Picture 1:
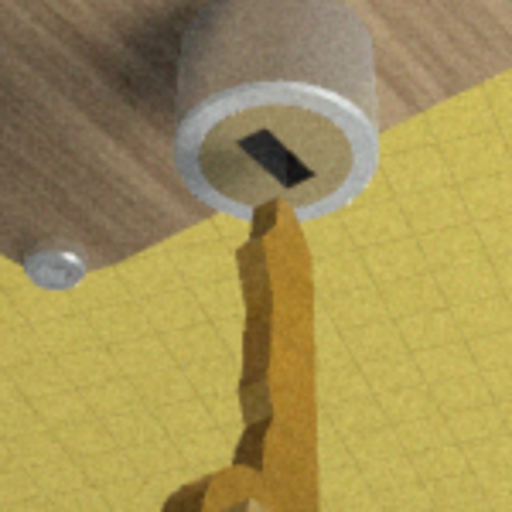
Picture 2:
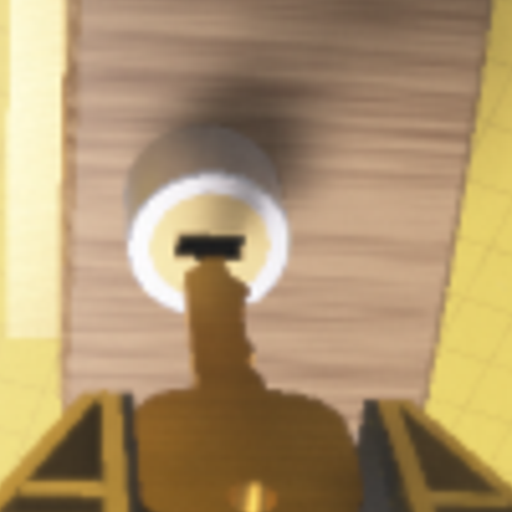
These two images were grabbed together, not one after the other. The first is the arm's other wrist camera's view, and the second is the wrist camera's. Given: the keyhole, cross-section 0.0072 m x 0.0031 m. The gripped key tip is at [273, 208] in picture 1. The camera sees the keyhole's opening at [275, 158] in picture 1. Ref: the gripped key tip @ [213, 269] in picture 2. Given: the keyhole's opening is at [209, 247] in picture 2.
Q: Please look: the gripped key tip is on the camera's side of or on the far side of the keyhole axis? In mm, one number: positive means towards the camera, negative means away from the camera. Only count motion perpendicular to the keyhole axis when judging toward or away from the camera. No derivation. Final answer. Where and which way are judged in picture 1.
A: 0
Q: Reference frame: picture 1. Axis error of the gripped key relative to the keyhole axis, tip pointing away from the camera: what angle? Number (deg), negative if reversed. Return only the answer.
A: 0
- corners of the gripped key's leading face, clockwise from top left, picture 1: [253, 208], [279, 195], [294, 209], [268, 222]
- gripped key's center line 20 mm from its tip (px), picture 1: [273, 458]
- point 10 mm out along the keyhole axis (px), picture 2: [217, 297]
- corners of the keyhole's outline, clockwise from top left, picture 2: [176, 232], [245, 235], [242, 261], [174, 258]
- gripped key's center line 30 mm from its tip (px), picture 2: [240, 450]
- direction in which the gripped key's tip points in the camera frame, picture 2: [0.07, -0.62, 0.78]
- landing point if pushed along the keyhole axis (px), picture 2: [209, 245]
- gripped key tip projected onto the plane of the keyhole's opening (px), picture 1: [274, 159]
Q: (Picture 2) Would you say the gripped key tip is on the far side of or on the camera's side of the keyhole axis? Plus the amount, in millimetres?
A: 0 mm
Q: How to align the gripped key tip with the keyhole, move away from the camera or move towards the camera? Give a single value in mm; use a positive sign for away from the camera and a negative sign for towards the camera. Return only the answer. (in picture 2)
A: 0
